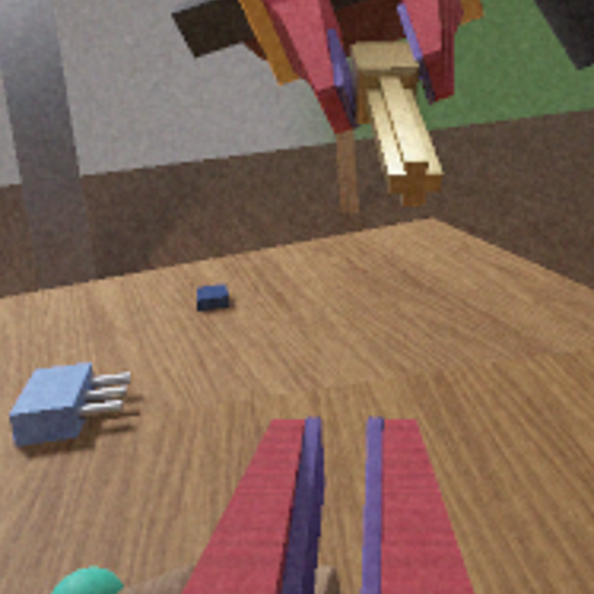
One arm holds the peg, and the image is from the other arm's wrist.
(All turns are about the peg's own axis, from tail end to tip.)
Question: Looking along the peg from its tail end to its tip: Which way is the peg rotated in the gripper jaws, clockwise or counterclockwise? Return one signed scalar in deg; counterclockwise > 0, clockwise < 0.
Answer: 19

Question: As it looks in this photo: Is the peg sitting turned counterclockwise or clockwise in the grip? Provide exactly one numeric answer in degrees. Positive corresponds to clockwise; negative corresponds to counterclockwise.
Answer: 19

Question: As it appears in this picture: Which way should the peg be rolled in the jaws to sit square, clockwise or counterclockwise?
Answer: counterclockwise
